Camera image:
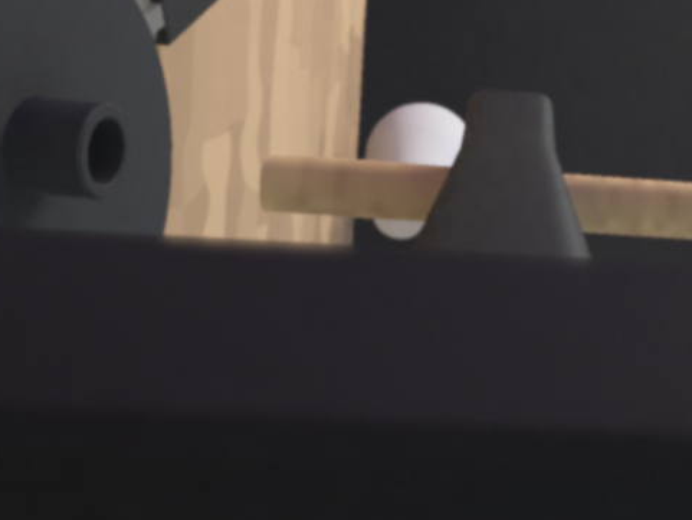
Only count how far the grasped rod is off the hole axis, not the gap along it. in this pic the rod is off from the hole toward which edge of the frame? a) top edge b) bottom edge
b
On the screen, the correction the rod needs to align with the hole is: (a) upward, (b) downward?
(a) upward
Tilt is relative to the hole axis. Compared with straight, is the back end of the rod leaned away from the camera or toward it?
Away from the camera
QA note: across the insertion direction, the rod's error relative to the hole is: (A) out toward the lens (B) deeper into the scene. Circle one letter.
A
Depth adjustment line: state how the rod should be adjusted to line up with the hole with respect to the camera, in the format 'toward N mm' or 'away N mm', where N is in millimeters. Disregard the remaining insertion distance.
away 3.7 mm
